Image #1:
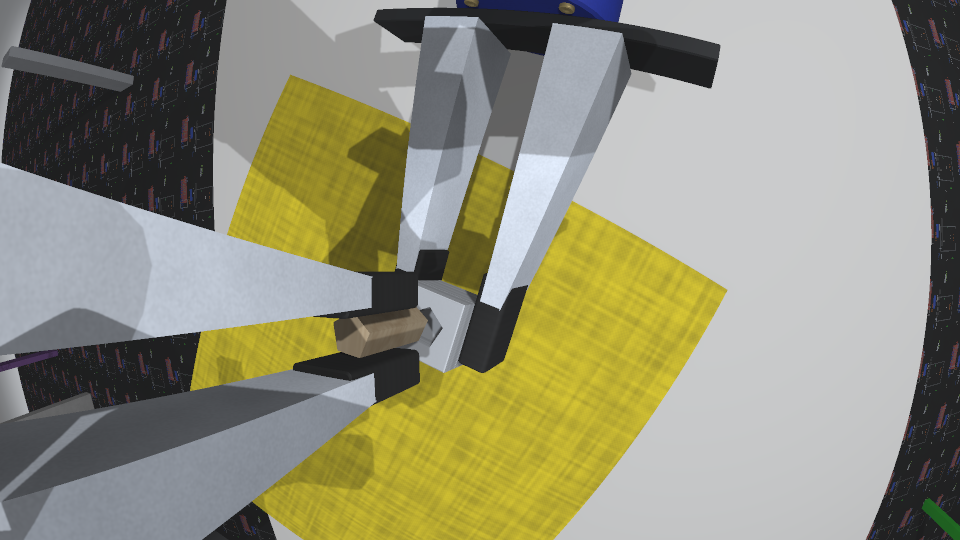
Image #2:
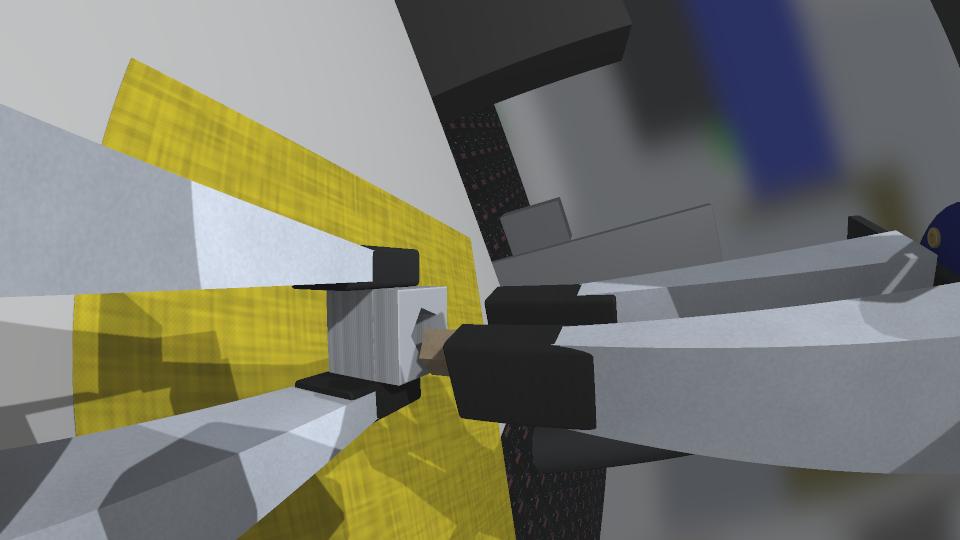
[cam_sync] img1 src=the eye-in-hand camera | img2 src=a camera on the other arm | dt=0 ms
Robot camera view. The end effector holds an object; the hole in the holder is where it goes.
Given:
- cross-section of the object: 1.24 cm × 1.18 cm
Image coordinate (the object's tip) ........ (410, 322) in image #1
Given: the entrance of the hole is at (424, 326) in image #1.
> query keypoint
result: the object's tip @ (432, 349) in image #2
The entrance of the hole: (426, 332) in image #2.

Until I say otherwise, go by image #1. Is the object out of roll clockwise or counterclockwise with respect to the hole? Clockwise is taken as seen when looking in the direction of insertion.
Counterclockwise
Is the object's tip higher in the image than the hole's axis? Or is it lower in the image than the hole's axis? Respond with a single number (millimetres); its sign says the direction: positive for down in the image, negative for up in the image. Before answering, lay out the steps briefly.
Tip at (410, 322), hole at (424, 326)
Gap along the axis ≈ 1.9 mm
Pushed straight in, it lands at (413, 321)
Its miss has a component of 6.7 px up in the image
Scale that way ≈ 3.06 px/mm
Offset = 6.7 / 3.06 = 2.2 mm
Final answer: -2.2
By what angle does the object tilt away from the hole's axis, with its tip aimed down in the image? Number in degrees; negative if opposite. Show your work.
Tip at (410, 322)
30 mm back along its center line: (352, 334)
If it were straight, that would be at (349, 333)
The difference has a component of 2.1 px down in the image
At about 3.78 px/mm, that's 2.1 / 3.78 = 0.6 mm
Its rear end leans asin(0.6 / 30) = 1° that way, so its tip points up in the image
Final answer: -1
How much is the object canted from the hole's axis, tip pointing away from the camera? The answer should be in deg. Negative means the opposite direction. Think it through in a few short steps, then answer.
Tip at (410, 322)
30 mm back along its center line: (352, 334)
If it were straight, that would be at (349, 333)
The difference has a component of 2.9 px closer to the camera
At about 2.77 px/mm, that's 2.9 / 2.77 = 1.0 mm
Its rear end leans asin(1.0 / 30) = 2° that way, so its tip points farther from the camera
Final answer: +2
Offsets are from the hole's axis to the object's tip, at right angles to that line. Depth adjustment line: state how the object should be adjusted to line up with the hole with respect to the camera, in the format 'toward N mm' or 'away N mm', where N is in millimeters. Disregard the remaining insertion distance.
toward 3.7 mm
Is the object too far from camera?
Yes
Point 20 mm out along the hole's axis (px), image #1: (387, 334)
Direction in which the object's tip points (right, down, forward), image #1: [0.38, 0.00, 0.93]
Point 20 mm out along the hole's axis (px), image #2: (498, 338)
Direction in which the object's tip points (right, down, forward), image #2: [-0.90, 0.04, 0.43]
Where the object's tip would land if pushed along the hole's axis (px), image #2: (426, 348)
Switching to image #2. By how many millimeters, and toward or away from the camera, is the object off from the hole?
0.9 mm away from the camera.
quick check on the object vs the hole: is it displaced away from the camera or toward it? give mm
away from the camera, 0.9 mm
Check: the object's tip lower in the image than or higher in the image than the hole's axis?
Lower
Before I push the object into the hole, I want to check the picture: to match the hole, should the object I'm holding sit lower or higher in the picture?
higher
